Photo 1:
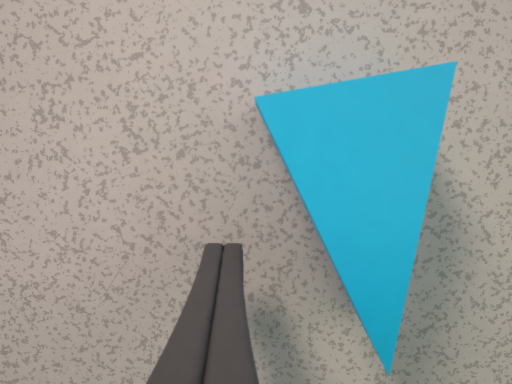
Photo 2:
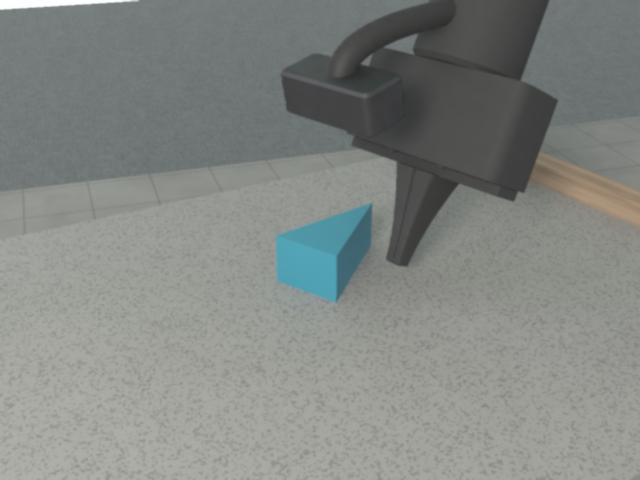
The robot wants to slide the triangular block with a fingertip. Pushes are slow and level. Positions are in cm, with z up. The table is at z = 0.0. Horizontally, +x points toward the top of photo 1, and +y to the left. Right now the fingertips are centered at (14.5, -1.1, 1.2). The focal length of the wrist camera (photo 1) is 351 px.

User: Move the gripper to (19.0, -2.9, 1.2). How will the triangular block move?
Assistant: It slides, and turns clockwise by about 25° (seen from above).

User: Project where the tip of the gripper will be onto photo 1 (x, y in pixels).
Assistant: (291, 83)

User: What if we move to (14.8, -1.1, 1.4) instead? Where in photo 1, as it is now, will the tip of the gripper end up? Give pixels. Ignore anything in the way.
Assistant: (224, 244)

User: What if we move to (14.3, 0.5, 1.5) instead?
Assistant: (163, 264)

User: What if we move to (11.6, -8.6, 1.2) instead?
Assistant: (485, 351)

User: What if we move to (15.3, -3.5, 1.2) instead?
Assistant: (312, 226)
